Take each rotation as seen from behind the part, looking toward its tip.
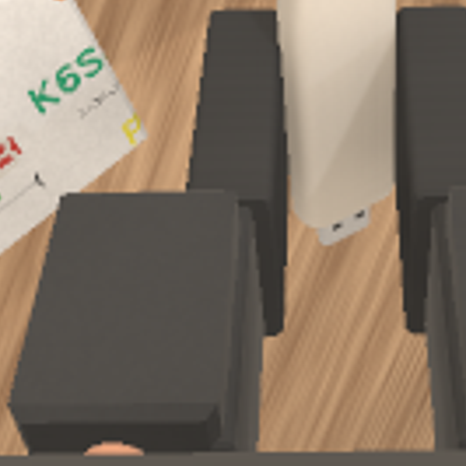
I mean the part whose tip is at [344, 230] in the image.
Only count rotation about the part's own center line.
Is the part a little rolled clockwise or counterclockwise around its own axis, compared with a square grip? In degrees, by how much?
31° counterclockwise

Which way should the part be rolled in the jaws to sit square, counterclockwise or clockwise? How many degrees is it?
31° clockwise
